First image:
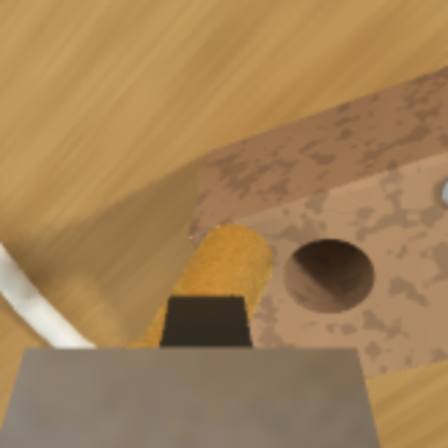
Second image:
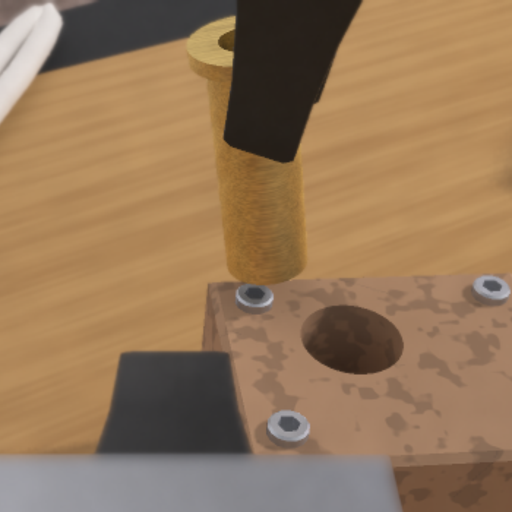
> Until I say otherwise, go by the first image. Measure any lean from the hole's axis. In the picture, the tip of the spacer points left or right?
right
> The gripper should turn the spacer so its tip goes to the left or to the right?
So the tip goes to the left.
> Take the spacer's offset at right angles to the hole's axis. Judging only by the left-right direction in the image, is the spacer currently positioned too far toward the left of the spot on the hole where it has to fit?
Yes
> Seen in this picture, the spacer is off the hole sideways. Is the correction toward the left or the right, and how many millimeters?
Toward the right, 13.6 mm
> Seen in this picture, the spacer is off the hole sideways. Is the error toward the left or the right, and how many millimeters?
Toward the left, 13.6 mm
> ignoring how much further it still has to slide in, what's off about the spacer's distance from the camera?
it's too close
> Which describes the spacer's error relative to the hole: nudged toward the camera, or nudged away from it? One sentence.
It's nudged toward the camera.
